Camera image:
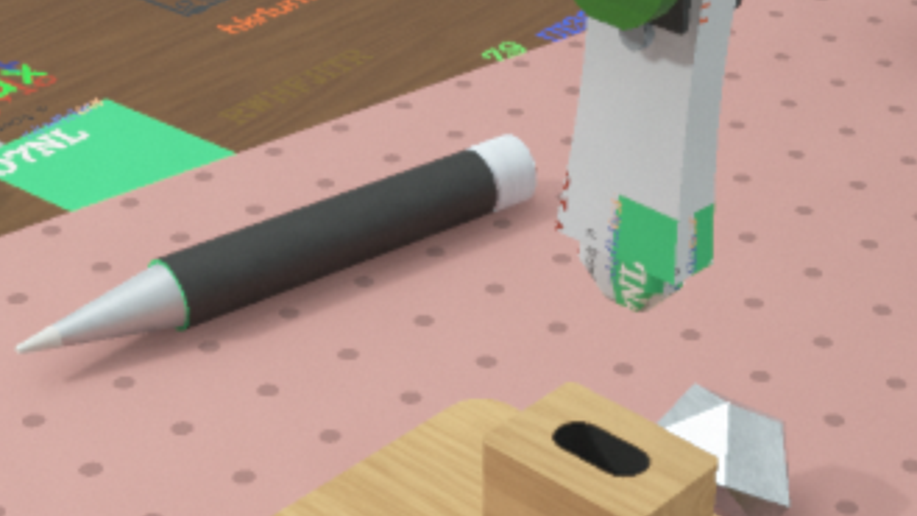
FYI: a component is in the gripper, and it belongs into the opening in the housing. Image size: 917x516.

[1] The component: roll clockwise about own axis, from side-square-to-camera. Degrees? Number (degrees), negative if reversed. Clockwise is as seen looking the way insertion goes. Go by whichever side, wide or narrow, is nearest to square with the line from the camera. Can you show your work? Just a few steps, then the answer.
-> Across its tip, its midline runs from (606, 290) to (648, 310)
Square to the camera, that would run from (600, 297) to (654, 303)
So it's rolled about 35° clockwise
Answer: 35
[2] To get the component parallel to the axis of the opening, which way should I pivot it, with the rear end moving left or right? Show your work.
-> Tip at (627, 300)
30 mm back along its center line: (650, 91)
If it were straight, that would be at (641, 95)
The difference has a component of 8.8 px right
At about 7.79 px/mm, that's 8.8 / 7.79 = 1.1 mm
Its rear end leans asin(1.1 / 30) = 2° that way, so its tip points left
Answer: Left
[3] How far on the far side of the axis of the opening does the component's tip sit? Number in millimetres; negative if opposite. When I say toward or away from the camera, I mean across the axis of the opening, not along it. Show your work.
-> Tip at (627, 300), opening at (601, 448)
Gap along the axis ≈ 24.0 mm
Pushed straight in, it lands at (617, 439)
Its miss has a component of 10.4 px to the far side
Scale that way ≈ 3.97 px/mm
Offset = 10.4 / 3.97 = 2.6 mm
Answer: 2.6
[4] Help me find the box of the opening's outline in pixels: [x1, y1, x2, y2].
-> [551, 421, 650, 477]
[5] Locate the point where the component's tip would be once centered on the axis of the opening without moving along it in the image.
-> (609, 309)
